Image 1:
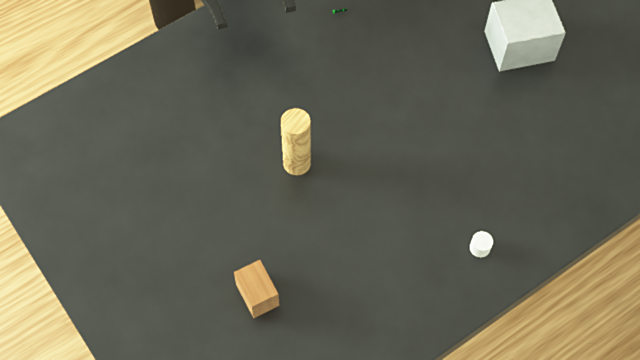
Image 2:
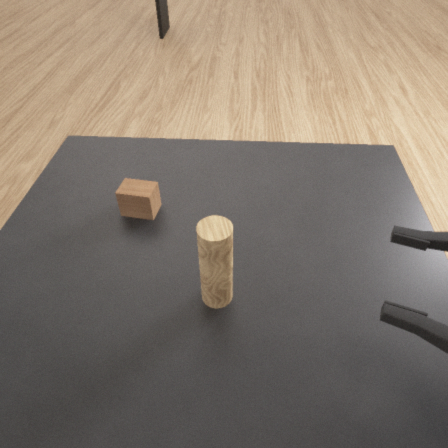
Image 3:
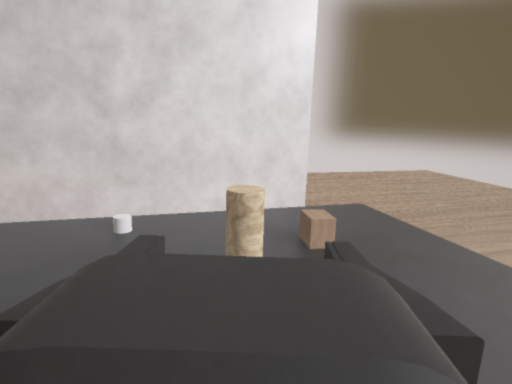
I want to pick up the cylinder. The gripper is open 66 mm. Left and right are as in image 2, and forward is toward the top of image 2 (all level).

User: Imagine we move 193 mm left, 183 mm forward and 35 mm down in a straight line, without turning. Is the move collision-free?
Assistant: No
